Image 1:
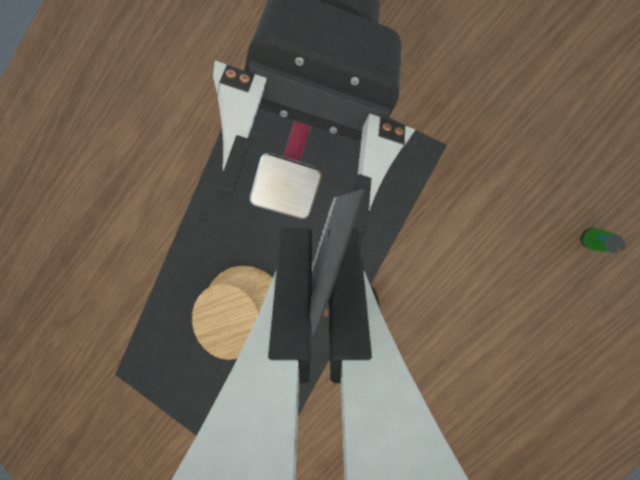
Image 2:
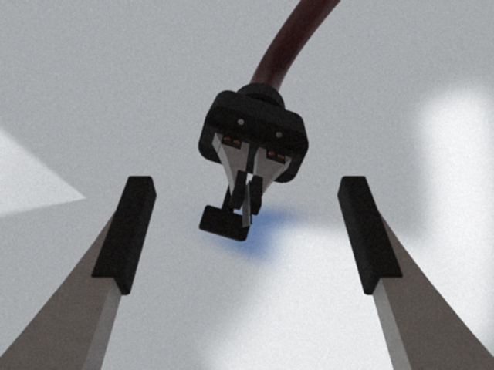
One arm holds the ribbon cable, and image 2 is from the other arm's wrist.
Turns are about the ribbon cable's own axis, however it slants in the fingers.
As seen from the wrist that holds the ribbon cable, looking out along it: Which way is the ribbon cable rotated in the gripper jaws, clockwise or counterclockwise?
Clockwise
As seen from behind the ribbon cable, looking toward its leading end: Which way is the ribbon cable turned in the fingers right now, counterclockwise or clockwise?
Clockwise
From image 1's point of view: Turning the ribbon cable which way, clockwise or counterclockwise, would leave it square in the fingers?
Counterclockwise
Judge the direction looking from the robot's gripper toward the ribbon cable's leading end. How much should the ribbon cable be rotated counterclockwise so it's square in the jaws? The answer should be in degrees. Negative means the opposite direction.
19
